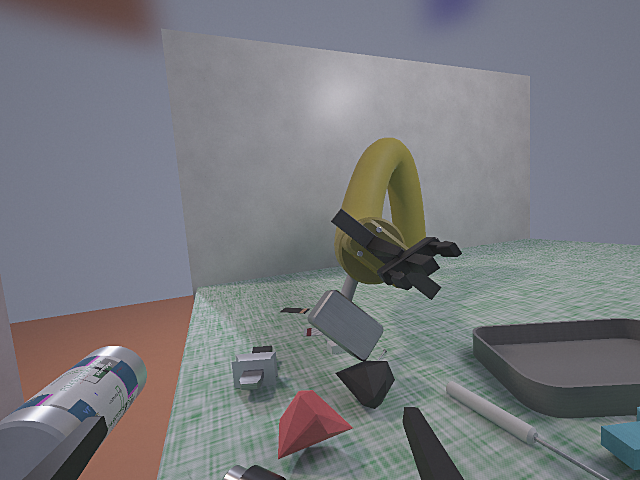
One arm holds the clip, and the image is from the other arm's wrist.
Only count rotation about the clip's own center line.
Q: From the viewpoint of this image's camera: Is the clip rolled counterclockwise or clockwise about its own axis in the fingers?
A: clockwise

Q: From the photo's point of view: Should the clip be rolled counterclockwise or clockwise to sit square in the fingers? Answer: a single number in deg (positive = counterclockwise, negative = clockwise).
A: 18

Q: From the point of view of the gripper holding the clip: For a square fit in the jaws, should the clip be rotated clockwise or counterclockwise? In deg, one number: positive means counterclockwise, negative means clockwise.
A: -18

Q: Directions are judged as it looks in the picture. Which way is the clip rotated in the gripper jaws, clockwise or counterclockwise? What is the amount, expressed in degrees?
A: 18° clockwise
